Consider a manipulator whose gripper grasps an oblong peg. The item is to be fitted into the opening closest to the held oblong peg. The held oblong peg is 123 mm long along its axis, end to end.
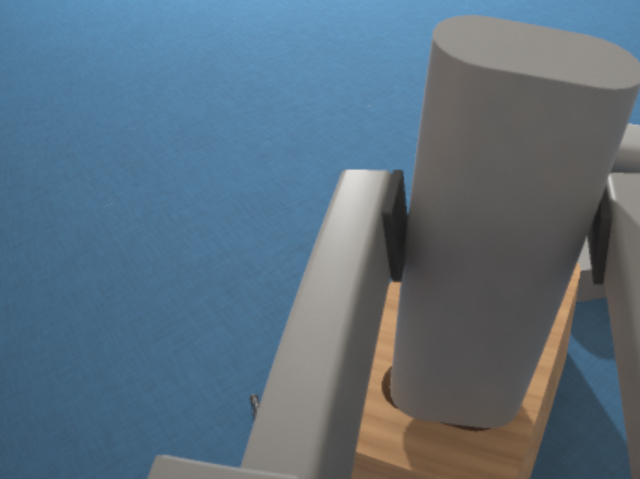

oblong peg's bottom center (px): (455, 395)
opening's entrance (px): (445, 392)
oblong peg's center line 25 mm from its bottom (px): (466, 351)
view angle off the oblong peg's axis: 32°
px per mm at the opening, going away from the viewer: 2.5
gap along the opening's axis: 4.4 mm
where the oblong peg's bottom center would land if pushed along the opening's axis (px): (455, 402)
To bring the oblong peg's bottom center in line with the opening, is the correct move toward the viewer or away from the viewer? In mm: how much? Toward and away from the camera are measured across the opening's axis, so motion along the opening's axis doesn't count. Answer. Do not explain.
4.1 mm away
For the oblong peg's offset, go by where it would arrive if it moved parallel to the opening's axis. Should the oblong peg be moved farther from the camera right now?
Yes
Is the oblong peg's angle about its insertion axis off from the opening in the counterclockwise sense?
Yes.
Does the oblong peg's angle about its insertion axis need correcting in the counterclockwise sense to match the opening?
No.
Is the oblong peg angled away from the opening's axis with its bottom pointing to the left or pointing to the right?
left
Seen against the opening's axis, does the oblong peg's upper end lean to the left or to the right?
right
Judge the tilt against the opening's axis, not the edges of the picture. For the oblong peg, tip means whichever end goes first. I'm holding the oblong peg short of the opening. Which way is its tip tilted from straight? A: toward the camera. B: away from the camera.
B
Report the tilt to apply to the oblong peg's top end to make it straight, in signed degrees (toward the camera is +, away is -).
-4°
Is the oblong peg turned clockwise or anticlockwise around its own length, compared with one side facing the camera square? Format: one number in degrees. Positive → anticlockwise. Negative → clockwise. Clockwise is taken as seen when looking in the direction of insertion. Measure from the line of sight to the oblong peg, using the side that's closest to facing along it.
8
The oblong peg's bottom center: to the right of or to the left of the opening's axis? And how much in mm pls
3.2 mm right
